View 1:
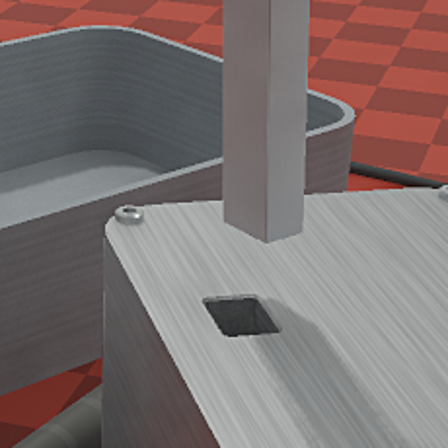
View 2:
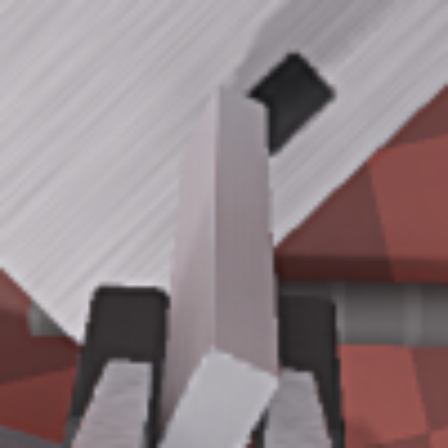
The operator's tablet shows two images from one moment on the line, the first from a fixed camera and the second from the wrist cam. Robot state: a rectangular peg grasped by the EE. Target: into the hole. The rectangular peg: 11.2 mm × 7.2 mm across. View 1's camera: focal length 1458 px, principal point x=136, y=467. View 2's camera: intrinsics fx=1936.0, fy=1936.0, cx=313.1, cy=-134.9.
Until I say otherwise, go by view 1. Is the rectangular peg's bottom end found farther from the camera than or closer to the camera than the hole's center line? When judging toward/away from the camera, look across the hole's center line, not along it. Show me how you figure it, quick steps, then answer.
Leading end at x=262, y=228, hole at x=241, y=314
Gap along the axis ≈ 11.0 mm
Pushed straight in, it lands at x=257, y=293
Its miss has a component of 22.4 px farther from the camera
Scale that way ≈ 2.82 px/mm
Offset = 22.4 / 2.82 = 7.9 mm
Answer: Farther
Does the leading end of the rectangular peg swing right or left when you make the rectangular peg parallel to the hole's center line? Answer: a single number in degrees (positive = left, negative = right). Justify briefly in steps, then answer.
Leading end at x=262, y=228
30 mm back along its center line: x=265, y=30
If it were straight, that would be at x=278, y=31
The difference has a component of 13.0 px left
At about 7.04 px/mm, that's 13.0 / 7.04 = 1.8 mm
Its tail end leans asin(1.8 / 30) = 3° that way, so its leading end points right
Answer: 3
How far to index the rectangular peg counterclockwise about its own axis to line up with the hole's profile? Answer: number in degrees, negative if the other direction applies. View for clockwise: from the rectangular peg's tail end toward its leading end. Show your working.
Across its leading end, its midline runs from x=243, y=233 to x=281, y=222
Matched to the hole, that would run from x=240, y=230 to x=285, y=225
So it's rolled about 19° counterclockwise
Answer: -19
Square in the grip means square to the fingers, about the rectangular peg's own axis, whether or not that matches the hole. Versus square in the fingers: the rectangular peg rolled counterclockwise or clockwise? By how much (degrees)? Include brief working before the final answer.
Across its leading end, its midline runs from x=243, y=233 to x=281, y=222
Square in the fingers, that would run from x=250, y=235 to x=274, y=220
So it's rolled about 23° clockwise
Answer: Clockwise, 23 degrees
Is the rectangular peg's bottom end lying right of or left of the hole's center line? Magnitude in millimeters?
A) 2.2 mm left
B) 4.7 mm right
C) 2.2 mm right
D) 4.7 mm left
C
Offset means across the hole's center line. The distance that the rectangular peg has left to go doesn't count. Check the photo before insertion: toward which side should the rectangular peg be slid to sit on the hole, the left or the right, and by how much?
The left, 2.2 mm
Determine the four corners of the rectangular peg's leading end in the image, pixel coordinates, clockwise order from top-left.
x=222, y=222, x=259, y=212, x=304, y=233, x=266, y=244
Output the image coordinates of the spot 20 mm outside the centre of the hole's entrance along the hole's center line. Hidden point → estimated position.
x=250, y=191
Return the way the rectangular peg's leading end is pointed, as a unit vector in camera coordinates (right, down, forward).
[0.03, 0.86, 0.52]
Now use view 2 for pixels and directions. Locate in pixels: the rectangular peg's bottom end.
x=224, y=130
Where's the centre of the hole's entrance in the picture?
x=283, y=103
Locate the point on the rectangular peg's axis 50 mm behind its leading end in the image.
x=220, y=258
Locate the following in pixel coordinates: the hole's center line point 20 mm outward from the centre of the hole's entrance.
x=285, y=135
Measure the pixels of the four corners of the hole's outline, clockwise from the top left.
x=229, y=112, x=294, y=50, x=337, y=94, x=272, y=156
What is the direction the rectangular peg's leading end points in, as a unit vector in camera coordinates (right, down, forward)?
[-0.04, -0.15, 0.99]
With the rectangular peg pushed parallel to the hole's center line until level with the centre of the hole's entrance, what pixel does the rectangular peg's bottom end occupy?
x=225, y=112
